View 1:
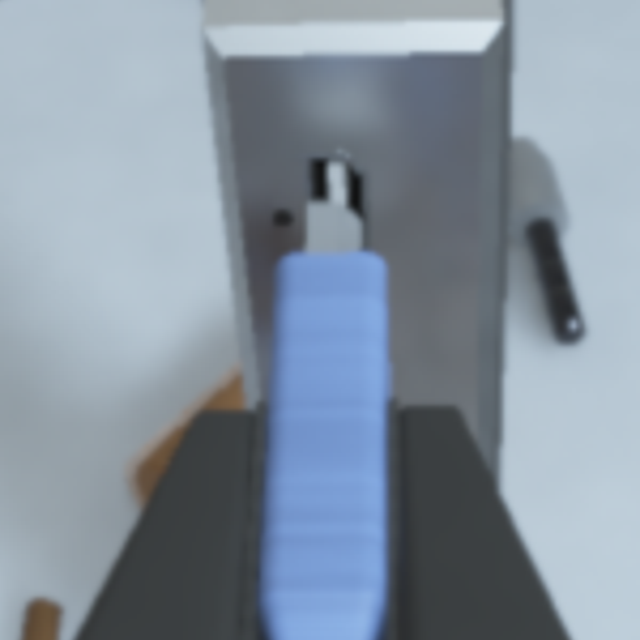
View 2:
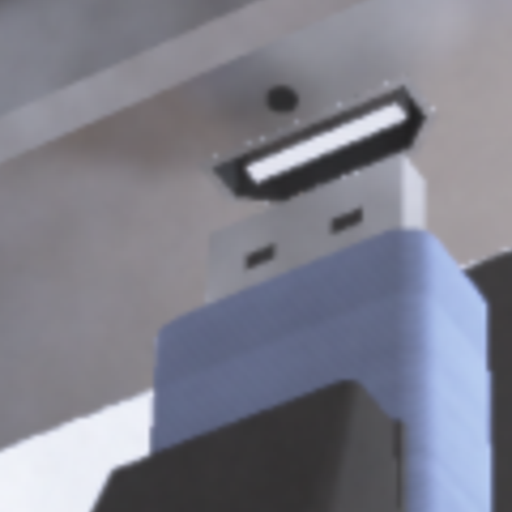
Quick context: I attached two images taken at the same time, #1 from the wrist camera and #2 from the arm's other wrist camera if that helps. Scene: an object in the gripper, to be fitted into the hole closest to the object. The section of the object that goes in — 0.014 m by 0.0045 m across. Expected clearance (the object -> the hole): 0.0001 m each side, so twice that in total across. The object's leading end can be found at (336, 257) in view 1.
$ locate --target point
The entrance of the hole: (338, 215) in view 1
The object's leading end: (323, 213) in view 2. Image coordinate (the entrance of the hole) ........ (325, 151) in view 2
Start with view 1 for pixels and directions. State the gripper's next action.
It's lined up and straight, so slide it straight in.
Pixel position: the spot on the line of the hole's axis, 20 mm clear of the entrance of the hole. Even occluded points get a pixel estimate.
(333, 372)
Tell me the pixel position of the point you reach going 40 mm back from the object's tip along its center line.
(328, 613)
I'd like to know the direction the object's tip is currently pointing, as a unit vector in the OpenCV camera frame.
[-0.03, -0.79, 0.61]
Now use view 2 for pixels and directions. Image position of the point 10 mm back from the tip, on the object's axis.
(320, 329)
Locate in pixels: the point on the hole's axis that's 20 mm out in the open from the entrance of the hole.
(318, 382)
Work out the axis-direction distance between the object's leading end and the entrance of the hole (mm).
6 mm
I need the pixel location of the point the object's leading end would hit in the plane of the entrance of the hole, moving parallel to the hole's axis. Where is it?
(325, 151)
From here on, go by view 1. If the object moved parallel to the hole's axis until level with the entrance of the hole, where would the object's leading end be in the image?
(338, 215)
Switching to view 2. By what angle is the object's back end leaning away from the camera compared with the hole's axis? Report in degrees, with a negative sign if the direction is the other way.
0.1
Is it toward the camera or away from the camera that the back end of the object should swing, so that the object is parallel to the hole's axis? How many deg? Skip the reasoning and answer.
Toward, 0.1°
